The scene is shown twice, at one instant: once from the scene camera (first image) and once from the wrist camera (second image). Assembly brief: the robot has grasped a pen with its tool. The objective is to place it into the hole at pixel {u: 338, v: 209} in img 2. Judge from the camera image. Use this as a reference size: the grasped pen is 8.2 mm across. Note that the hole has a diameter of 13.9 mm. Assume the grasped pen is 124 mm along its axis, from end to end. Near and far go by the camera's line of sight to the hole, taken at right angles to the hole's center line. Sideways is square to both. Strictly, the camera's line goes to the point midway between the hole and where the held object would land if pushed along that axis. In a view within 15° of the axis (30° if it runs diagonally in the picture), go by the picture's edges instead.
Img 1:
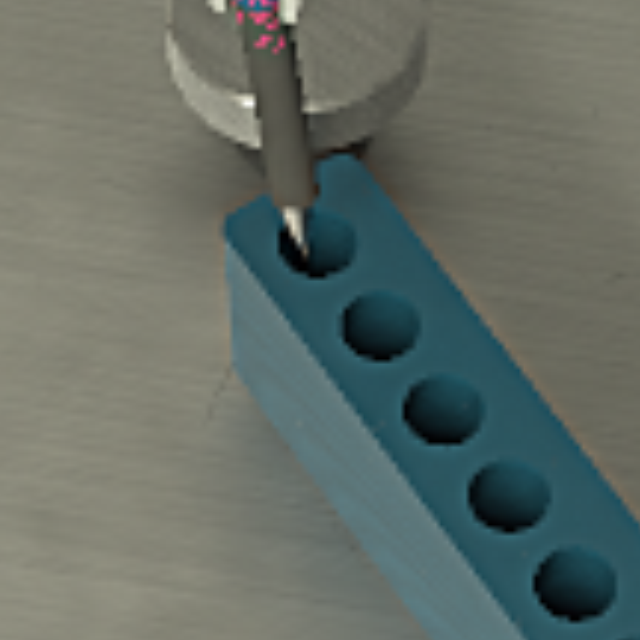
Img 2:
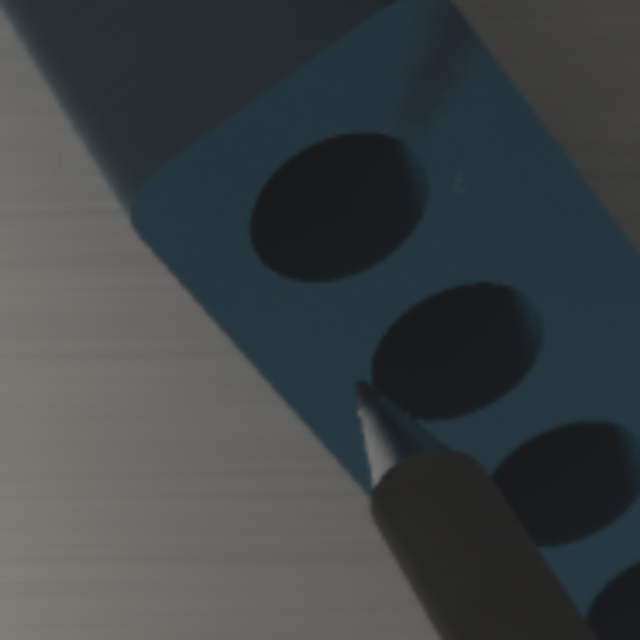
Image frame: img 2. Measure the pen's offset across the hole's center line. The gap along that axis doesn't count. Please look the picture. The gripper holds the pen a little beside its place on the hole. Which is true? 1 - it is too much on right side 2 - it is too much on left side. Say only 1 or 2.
2

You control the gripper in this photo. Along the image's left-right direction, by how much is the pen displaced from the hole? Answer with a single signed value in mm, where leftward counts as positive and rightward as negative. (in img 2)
+6 mm

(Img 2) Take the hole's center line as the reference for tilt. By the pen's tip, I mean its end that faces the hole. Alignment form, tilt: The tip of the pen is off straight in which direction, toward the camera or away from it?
The tip is off straight by 8° away from the camera.

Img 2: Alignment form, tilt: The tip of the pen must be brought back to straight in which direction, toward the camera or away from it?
The tip must be brought back 8° toward the camera.

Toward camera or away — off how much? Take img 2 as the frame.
7 mm away from the camera.

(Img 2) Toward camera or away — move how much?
7 mm toward the camera.

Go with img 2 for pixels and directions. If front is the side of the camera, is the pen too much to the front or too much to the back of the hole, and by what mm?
Too much to the back, 7 mm.
